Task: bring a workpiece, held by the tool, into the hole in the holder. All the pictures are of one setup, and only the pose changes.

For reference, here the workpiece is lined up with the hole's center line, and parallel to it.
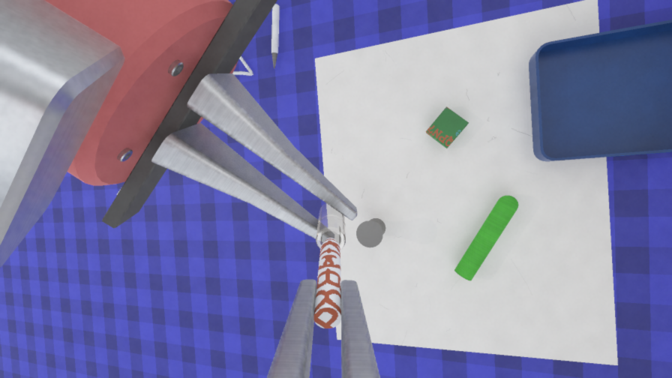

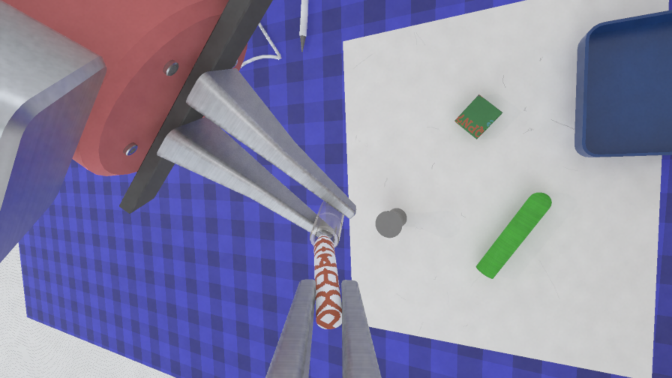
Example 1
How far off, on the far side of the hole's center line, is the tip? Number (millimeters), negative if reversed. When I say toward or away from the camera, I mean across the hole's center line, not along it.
-1.3
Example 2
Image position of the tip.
[323, 239]
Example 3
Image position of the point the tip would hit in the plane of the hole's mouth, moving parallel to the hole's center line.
[324, 236]

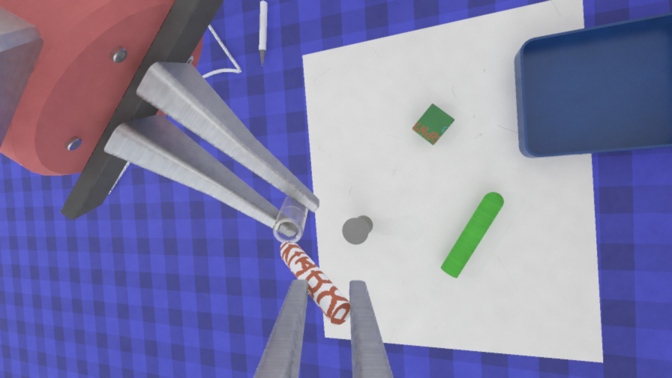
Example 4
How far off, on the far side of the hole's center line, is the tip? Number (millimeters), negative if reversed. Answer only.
+2.6
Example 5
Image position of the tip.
[285, 246]
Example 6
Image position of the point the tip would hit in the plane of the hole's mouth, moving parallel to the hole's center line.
[288, 238]

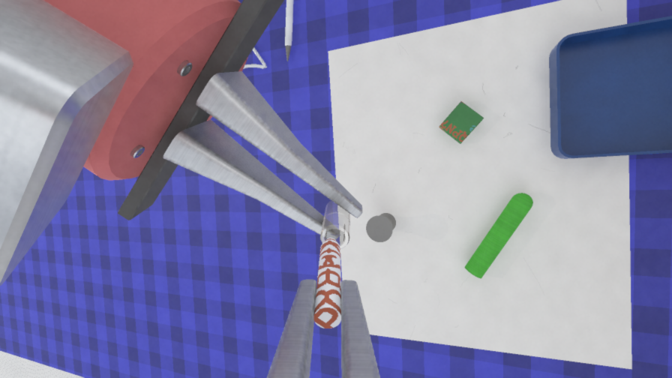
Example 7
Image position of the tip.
[330, 242]
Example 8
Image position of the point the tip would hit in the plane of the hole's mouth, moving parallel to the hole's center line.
[331, 237]

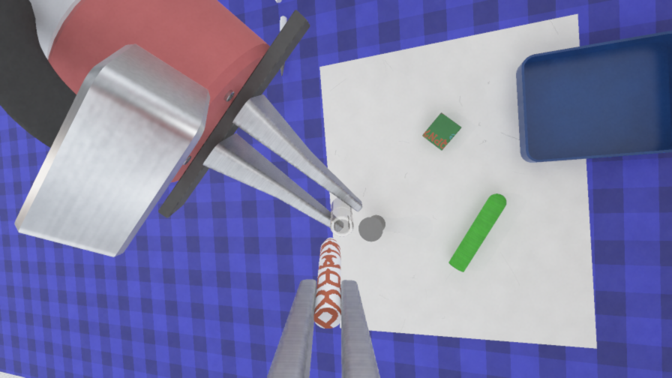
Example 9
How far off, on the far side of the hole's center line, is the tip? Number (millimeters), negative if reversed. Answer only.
-9.9
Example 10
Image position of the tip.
[330, 242]
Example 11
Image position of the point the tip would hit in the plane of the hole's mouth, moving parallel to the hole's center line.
[332, 207]

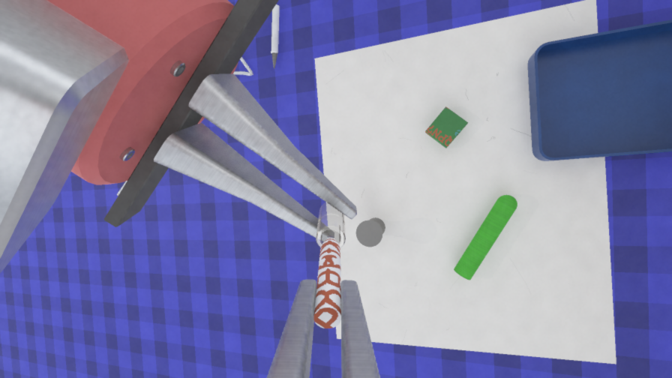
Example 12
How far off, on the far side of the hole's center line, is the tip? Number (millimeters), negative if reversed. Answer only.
-0.1
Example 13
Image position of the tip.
[330, 242]
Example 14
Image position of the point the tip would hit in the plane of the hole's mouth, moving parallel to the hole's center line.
[330, 238]

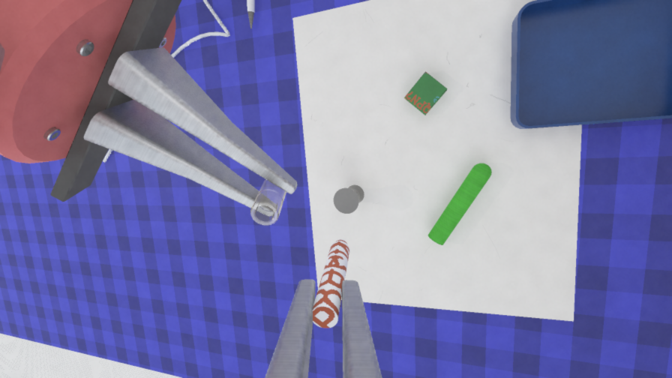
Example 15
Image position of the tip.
[341, 243]
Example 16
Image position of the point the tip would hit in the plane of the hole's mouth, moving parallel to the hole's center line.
[341, 225]

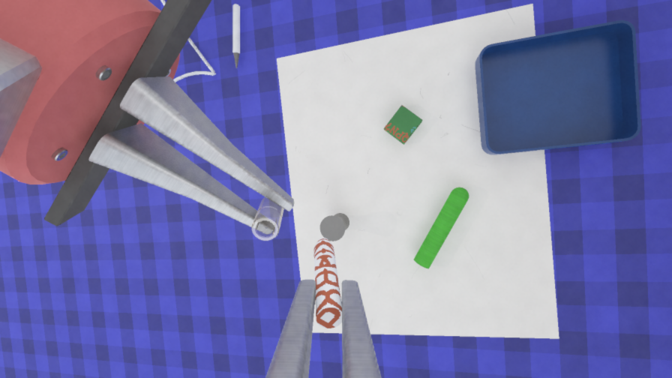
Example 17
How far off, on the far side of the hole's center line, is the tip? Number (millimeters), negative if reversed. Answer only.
-5.3
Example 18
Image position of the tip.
[323, 242]
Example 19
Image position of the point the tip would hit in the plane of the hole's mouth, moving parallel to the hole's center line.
[322, 224]
